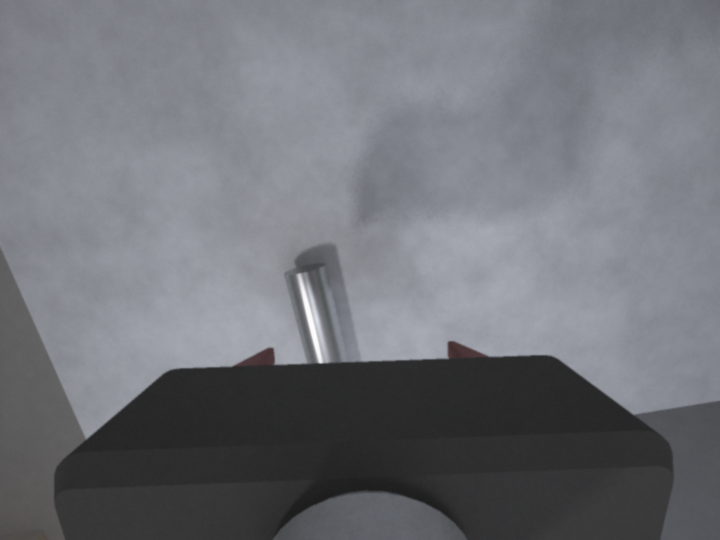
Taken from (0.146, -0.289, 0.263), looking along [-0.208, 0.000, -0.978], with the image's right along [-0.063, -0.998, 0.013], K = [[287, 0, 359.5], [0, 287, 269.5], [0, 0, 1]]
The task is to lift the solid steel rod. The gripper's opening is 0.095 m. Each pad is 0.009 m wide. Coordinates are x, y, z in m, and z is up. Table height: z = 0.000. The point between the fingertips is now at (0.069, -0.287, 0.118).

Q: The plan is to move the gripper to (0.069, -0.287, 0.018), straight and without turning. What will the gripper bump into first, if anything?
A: The solid steel rod

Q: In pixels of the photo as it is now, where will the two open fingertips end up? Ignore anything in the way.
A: (305, 299) and (412, 295)

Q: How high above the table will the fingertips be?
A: 0.018 m
